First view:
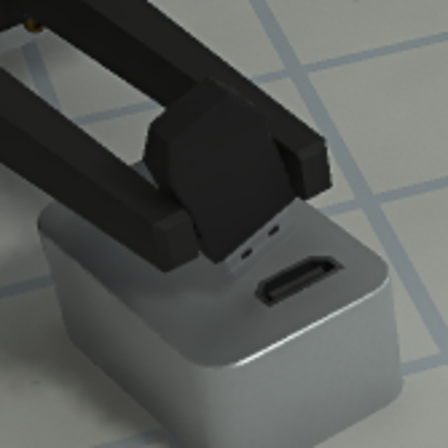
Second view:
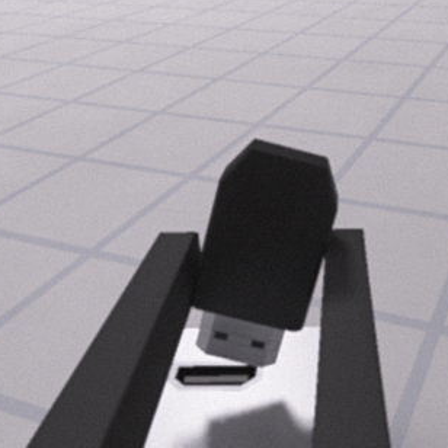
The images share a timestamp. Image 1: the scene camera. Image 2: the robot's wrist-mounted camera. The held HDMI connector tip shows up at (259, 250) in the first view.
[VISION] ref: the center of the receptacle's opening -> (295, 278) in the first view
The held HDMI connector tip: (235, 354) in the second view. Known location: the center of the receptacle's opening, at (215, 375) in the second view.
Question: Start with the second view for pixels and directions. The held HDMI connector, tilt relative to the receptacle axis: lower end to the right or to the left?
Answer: Left
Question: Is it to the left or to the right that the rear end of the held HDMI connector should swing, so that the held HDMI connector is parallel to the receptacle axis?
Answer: Left
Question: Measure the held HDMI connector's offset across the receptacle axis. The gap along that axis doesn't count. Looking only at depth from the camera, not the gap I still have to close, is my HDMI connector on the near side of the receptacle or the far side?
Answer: It's on the near side.
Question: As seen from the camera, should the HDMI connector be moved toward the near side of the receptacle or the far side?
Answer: far
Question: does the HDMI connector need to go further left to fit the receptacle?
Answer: yes
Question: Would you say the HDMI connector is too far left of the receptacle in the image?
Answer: No
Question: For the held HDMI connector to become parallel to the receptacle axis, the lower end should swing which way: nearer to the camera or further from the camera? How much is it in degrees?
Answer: Further, 3.0°
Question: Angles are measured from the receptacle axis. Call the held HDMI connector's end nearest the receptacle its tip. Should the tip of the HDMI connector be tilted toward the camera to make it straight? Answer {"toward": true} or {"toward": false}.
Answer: {"toward": false}
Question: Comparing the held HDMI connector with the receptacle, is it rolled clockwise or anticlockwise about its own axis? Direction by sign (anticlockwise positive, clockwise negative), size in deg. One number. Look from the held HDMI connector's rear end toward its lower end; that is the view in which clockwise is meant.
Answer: 1.1
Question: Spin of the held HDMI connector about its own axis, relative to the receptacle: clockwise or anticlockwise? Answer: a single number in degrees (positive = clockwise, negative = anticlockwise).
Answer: -1.1
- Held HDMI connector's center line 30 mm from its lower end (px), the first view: (202, 138)
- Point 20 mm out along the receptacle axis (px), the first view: (280, 182)
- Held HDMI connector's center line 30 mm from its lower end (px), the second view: (279, 192)
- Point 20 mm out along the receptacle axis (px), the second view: (203, 280)
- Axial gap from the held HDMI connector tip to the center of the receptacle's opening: 7 mm
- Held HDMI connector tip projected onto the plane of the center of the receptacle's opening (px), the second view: (239, 386)
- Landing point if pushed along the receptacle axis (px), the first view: (265, 282)
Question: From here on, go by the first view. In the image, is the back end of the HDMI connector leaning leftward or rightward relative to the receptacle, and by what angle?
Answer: Leftward, 10.9°
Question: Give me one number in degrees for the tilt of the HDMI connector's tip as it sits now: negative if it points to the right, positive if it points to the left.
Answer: -10.9°
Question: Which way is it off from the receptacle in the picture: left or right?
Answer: Left
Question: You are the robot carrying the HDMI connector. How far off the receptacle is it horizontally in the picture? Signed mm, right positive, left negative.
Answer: -5 mm
